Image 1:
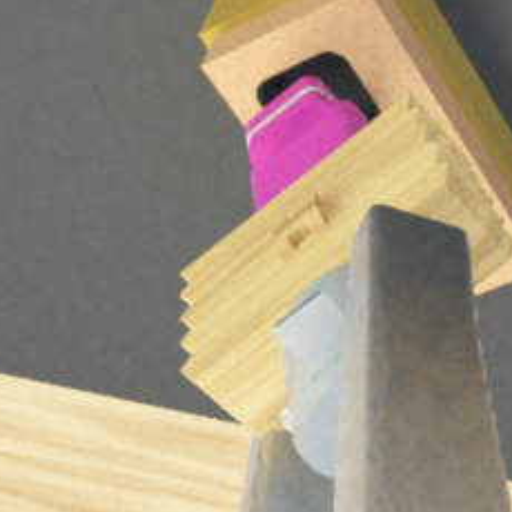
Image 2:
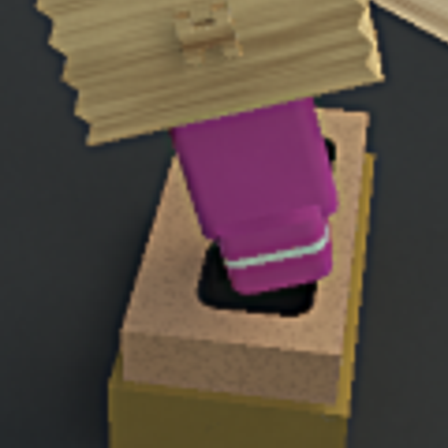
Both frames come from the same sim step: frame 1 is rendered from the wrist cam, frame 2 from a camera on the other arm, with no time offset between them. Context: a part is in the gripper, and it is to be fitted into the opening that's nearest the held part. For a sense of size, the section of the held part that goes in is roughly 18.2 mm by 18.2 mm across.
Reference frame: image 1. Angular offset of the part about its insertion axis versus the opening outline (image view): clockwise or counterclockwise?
counterclockwise
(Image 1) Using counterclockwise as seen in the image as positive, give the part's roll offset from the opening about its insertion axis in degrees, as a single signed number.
7.5
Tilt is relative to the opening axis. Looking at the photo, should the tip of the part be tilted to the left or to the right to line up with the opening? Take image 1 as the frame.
To the right.
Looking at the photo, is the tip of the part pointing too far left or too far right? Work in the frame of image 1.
It's pointing too far left.
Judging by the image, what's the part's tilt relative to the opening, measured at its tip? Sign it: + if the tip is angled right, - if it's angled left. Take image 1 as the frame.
-12.1°
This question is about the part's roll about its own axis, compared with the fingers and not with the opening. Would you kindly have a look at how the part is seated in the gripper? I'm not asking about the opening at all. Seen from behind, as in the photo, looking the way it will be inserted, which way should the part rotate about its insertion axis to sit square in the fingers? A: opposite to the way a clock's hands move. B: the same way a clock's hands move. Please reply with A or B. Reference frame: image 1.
A
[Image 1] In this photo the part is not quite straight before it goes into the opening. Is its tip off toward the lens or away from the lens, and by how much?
Away from the lens, 10.8°
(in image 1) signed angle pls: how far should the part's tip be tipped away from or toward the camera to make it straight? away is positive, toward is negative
-10.8°
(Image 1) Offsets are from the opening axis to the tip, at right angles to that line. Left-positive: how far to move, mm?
-2.0 mm
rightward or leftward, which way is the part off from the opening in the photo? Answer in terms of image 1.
leftward
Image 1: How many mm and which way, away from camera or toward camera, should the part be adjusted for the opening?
3.6 mm toward the camera.
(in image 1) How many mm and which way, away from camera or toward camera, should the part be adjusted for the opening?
3.6 mm toward the camera.
